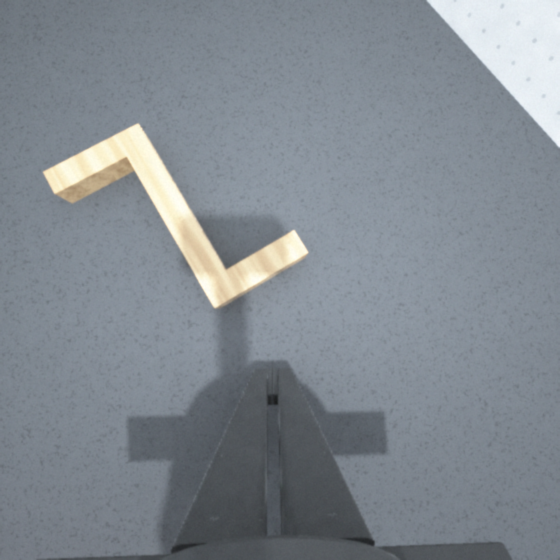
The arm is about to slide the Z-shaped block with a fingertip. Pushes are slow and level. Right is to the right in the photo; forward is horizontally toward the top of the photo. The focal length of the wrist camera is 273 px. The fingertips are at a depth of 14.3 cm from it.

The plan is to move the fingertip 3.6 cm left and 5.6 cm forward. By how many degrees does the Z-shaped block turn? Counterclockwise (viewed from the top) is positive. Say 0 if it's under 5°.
0

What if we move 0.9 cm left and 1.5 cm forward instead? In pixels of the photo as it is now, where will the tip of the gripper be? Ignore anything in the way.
[255, 342]

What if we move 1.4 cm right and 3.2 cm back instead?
[299, 438]
